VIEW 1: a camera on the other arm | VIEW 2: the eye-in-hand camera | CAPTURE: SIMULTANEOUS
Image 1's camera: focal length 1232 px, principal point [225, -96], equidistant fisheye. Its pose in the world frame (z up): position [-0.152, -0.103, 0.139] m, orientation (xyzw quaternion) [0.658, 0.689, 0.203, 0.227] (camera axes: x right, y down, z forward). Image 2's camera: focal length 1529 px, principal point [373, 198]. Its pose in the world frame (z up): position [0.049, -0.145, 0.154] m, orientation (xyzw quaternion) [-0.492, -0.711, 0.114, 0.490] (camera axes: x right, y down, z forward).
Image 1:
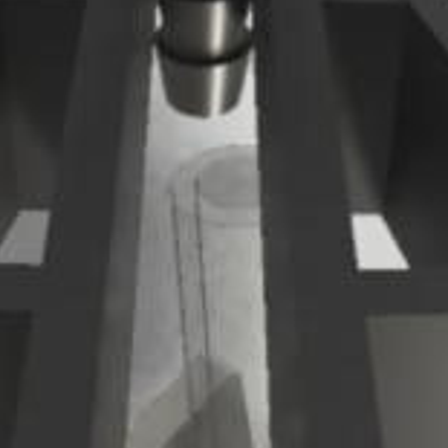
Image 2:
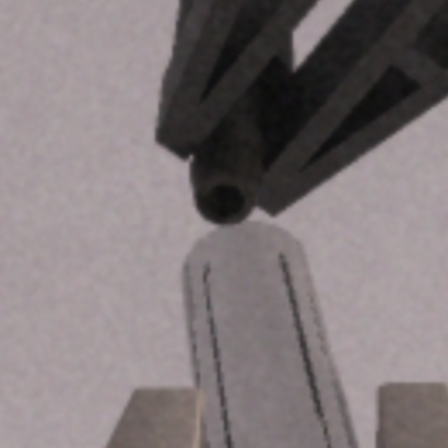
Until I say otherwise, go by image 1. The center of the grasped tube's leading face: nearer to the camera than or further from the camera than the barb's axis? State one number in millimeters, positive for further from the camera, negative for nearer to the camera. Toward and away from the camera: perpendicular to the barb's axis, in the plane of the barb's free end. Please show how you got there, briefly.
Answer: Image 1: leading end at [242, 182], barb at [203, 94]
Image 2: leading end at [246, 276], barb at [224, 200]
Let g be the gap along the axis, d the offset away from image 1's camera, and s the offset to the right in image 1
s ≈ 3.5 mm
In image 1 it looks 7.8 mm out along the axis: 0.8 g - 0.6 d + 0.01 s = 7.8
In image 2 it looks 7.5 mm out along the axis: 0.51 g + 0.73 d + 0.45 s = 7.5
Solving: g = 10.4 mm, d = 0.9 mm
Final answer: 0.9
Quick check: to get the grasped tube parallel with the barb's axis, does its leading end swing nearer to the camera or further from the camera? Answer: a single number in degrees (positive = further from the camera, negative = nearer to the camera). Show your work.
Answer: Leading end at [242, 182]
30 mm back along its center line: [253, 417]
If it were straight, that would be at [234, 395]
The difference has a component of 23.6 px nearer to the camera
At about 7.37 px/mm, that's 23.6 / 7.37 = 3.2 mm
Its back end leans asin(3.2 / 30) = 6° that way, so its leading end points further from the camera
Final answer: -6
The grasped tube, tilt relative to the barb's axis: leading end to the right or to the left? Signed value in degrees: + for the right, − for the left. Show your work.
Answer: Leading end at [242, 182]
30 mm back along its center line: [253, 417]
If it were straight, that would be at [234, 395]
The difference has a component of 18.7 px to the right
At about 9.7 px/mm, that's 18.7 / 9.7 = 1.9 mm
Its back end leans asin(1.9 / 30) = 4° that way, so its leading end points to the left
Final answer: -4
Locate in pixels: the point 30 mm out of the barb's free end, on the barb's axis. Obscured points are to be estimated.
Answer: [200, 335]
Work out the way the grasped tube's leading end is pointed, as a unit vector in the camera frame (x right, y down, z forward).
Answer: [-0.04, -0.93, -0.37]
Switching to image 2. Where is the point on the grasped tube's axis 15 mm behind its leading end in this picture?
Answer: [262, 359]
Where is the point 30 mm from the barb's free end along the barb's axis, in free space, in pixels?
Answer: [214, 374]
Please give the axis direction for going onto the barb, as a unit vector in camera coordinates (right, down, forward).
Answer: [-0.05, -0.51, 0.86]
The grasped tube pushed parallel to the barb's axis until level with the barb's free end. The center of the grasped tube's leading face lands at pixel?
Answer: [247, 222]
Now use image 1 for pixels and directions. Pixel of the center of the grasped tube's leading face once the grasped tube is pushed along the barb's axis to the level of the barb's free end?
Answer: [245, 89]
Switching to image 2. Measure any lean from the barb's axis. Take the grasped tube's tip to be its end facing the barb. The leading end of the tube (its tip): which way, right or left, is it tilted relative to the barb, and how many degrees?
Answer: Left, 6°
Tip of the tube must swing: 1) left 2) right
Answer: 2
